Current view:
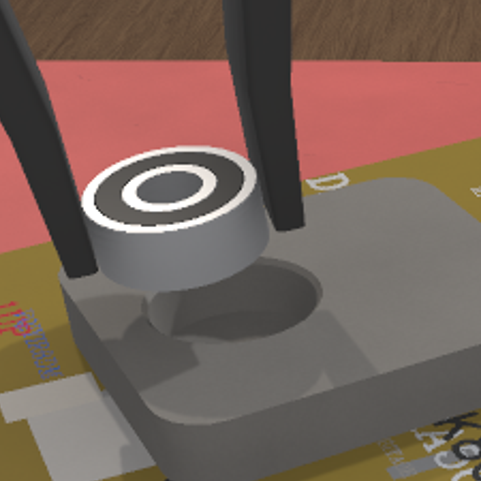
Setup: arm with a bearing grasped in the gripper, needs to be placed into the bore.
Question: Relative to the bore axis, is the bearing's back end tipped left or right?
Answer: Left

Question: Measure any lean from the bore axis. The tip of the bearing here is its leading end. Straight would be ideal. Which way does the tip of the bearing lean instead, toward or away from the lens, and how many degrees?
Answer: Away from the lens, 3°

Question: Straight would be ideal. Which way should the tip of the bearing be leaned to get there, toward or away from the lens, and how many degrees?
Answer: Toward the lens, 3°

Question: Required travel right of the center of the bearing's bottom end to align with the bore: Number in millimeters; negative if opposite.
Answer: 7.2

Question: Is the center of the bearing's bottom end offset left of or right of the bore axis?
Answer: Left

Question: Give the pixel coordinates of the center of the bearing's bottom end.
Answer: x=183, y=244

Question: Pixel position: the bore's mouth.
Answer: x=232, y=298

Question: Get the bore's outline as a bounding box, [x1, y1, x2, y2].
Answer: [147, 259, 316, 340]

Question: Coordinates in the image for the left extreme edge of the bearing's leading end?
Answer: x=97, y=259

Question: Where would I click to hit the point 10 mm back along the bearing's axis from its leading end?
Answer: x=171, y=195

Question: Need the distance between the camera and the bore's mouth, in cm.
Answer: 29.5 cm

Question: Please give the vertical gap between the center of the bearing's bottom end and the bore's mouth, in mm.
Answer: 11.9

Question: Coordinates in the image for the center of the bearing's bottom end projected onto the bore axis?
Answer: x=223, y=240

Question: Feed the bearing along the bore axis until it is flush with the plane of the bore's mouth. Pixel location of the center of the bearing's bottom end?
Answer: x=194, y=302
